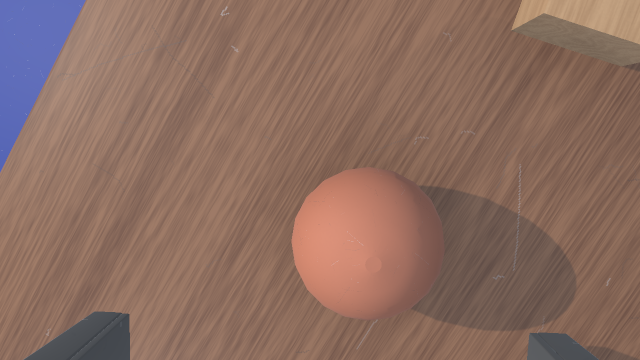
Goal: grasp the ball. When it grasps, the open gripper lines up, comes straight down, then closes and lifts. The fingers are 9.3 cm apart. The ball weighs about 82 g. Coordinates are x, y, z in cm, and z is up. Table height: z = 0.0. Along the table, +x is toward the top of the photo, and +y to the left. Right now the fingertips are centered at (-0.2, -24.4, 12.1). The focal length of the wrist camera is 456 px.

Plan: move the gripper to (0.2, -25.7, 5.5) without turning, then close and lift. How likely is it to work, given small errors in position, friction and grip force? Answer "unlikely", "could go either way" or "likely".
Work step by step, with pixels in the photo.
Open fingertips: (241, 250) and (489, 261)
Their height above the table: 5.5 cm
Way in: clear.
The fingers overlap it by 0.9 cm from their tips.
They meet a corner or a slope.
That's too steep for friction to hold.
Answer: unlikely

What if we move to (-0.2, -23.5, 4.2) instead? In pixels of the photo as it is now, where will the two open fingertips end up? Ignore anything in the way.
(195, 250) and (423, 260)
